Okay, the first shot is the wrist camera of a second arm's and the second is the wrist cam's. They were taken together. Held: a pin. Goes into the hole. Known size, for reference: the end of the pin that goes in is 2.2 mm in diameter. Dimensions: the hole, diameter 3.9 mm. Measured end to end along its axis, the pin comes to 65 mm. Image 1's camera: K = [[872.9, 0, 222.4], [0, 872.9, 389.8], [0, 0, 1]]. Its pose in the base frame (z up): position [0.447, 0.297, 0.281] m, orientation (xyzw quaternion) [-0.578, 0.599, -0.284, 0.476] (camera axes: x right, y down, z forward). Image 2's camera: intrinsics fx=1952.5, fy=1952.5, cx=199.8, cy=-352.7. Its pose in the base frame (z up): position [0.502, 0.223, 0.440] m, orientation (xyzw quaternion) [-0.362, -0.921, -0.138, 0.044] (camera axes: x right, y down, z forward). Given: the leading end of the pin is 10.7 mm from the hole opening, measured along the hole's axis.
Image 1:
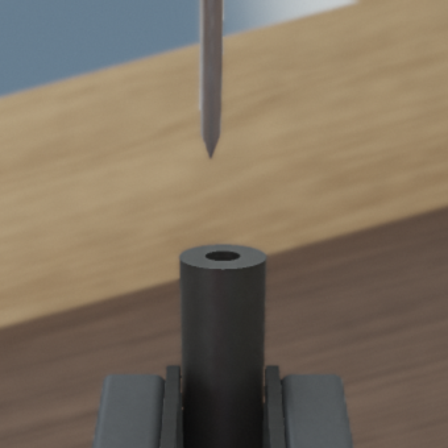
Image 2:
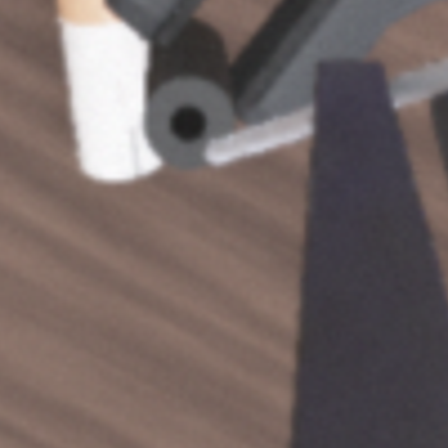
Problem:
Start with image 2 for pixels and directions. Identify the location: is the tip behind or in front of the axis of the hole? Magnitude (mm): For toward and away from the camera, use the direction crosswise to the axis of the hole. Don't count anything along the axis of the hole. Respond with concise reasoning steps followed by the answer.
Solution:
Image 2: tip at x=206, y=155, hole at x=188, y=123
Image 1: tip at x=210, y=158, hole at x=222, y=255
Let g be the gap along the axis, d the offset away from image 2's camera, and s the offset to the right in image 2
s ≈ 1.6 mm
In image 2 it looks 3.1 mm out along the axis: 0.28 g + 0.96 d - 0.01 s = 3.1
In image 1 it looks 10.0 mm out along the axis: 0.96 g + 0.21 d - 0.19 s = 10.0
Solving: g = 10.7 mm, d = 0.1 mm
Answer: 0.1 mm behind
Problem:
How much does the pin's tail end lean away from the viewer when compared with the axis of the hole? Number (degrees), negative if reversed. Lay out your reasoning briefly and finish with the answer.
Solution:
Tip at x=206, y=155
50 mm back along its center line: x=411, y=86
If it were straight, that would be at x=218, y=365
The difference has a component of 240.5 px toward the viewer
At about 13.32 px/mm, that's 240.5 / 13.32 = 18.1 mm
Its tail end leans asin(18.1 / 50) = 21° that way, so its tip points away from the viewer
Answer: -21
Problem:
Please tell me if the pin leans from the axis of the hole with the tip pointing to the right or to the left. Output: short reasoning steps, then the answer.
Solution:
Tip at x=206, y=155
50 mm back along its center line: x=411, y=86
If it were straight, that would be at x=218, y=365
The difference has a component of 209.8 px to the right
At about 13.5 px/mm, that's 209.8 / 13.5 = 15.5 mm
Its tail end leans asin(15.5 / 50) = 18° that way, so its tip points to the left
Answer: Left
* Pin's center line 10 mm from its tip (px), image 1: x=211, y=73
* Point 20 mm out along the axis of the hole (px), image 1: x=222, y=62
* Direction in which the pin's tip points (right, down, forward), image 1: [-0.02, 0.59, 0.81]
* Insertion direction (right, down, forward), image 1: [0.00, 0.90, 0.43]
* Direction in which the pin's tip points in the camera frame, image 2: [-0.31, 0.34, 0.89]
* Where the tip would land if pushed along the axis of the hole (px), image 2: x=204, y=123
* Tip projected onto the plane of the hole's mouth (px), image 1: x=211, y=258
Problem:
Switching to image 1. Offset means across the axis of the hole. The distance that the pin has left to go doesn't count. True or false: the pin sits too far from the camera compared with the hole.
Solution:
False
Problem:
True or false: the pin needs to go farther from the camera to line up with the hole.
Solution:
True
